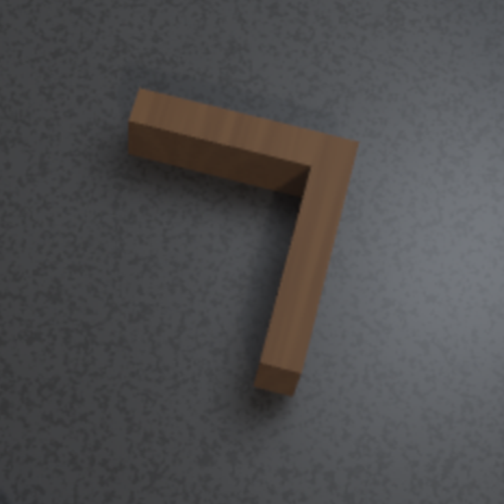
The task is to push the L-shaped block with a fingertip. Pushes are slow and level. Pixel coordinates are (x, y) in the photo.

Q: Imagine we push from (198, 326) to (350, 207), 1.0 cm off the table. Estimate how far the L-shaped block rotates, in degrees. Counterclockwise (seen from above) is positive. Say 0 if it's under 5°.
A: 29
